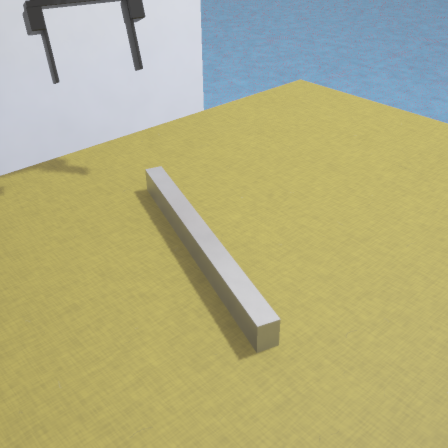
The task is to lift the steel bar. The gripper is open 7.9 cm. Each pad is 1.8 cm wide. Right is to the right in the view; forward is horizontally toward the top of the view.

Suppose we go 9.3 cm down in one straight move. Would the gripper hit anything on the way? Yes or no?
No
